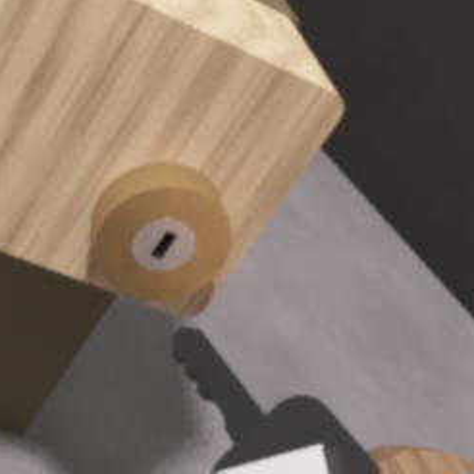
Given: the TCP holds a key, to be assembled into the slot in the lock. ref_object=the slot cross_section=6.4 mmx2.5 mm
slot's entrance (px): [163, 245]
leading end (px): [180, 334]
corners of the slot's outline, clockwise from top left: [166, 230], [177, 235], [161, 259], [149, 255]
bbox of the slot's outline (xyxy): [149, 230, 177, 259]
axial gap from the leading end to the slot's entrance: 20.9 mm
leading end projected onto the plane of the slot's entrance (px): [161, 243]
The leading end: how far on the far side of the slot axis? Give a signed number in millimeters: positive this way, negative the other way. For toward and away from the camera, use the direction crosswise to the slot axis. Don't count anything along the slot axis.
-0.5
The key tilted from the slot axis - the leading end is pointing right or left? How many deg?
18° left
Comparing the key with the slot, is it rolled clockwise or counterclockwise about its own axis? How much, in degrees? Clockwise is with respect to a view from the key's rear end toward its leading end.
33° clockwise
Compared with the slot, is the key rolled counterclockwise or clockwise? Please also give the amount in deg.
33° clockwise
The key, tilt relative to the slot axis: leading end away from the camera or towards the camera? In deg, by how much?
6° away
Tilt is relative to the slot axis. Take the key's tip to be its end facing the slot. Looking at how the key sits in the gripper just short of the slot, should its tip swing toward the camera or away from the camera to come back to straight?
Its tip should swing 6° toward the camera.
